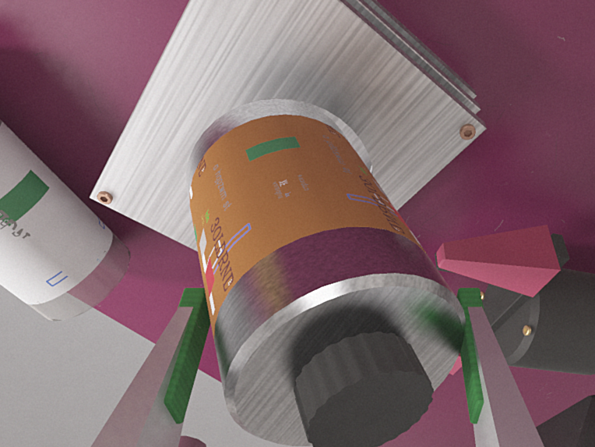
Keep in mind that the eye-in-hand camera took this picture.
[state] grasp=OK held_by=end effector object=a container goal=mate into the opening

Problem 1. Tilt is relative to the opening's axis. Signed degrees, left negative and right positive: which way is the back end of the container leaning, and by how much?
+18°
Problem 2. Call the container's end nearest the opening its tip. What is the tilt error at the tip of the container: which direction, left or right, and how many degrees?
Left, 18°
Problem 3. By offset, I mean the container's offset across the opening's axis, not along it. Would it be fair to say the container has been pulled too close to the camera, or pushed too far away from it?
pulled
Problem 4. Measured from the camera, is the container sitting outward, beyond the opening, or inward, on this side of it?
Inward
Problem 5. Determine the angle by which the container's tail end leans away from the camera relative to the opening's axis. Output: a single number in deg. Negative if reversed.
-9
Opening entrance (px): x=289, y=178
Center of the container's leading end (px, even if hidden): x=273, y=178
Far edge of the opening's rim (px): x=275, y=239
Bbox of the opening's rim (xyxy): [202, 98, 373, 241]
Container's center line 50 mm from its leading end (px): x=306, y=258
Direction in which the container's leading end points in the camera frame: [-0.34, -0.65, 0.68]
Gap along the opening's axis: 21.5 mm
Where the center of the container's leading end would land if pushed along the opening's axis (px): x=280, y=148
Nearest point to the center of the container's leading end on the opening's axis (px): x=283, y=209
